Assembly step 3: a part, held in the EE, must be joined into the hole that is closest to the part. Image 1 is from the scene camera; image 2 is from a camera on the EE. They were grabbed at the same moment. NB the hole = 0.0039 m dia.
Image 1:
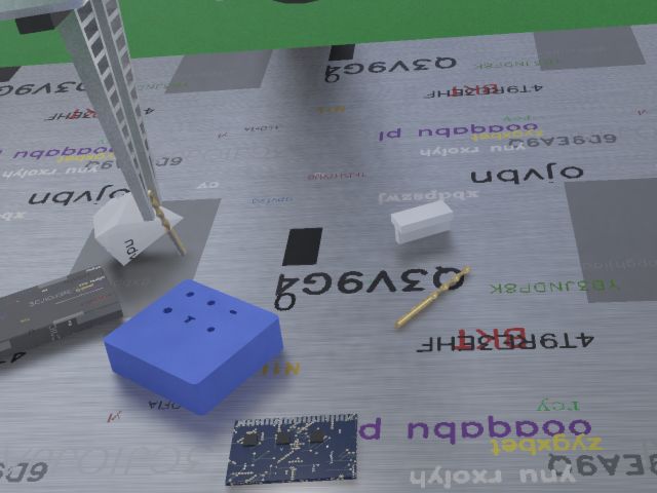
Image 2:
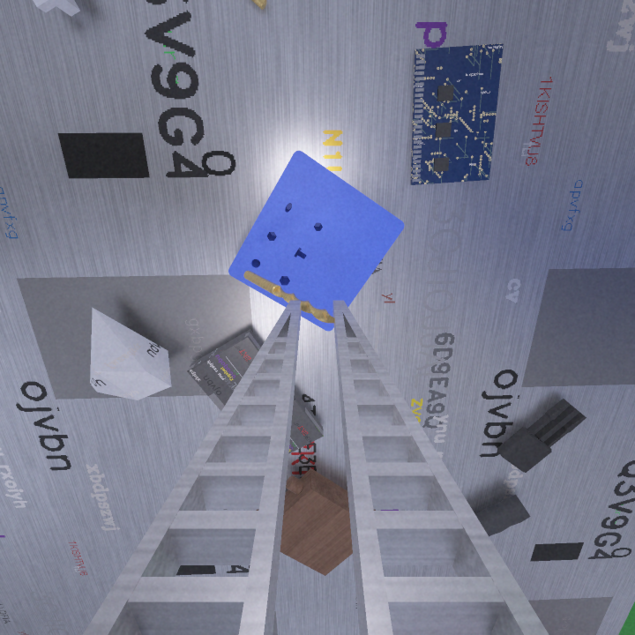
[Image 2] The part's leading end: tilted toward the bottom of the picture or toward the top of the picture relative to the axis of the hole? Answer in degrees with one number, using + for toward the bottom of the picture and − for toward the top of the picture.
1

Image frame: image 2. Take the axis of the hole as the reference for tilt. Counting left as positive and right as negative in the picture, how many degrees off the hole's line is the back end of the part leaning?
-30°

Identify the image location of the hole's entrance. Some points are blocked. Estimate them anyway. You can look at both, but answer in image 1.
(189, 294)

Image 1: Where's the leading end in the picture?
(182, 252)

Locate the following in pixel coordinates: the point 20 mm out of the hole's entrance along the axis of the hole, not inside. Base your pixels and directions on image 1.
(182, 259)

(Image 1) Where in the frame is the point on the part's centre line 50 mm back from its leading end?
(152, 201)

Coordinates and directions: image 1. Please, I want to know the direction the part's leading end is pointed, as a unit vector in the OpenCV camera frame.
[0.12, 0.43, 0.89]

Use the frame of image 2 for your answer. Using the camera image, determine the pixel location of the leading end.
(247, 274)

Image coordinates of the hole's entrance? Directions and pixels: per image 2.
(255, 263)

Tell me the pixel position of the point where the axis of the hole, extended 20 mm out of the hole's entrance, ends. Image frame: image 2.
(249, 274)

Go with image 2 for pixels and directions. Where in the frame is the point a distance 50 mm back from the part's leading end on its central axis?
(316, 311)

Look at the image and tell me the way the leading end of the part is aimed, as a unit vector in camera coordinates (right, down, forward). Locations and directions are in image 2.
[-0.53, -0.30, 0.79]

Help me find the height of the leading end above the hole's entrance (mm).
24 mm

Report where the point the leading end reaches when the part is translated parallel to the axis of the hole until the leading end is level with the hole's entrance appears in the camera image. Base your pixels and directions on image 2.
(255, 261)

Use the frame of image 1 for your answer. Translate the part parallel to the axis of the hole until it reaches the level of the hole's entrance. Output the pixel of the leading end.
(191, 294)
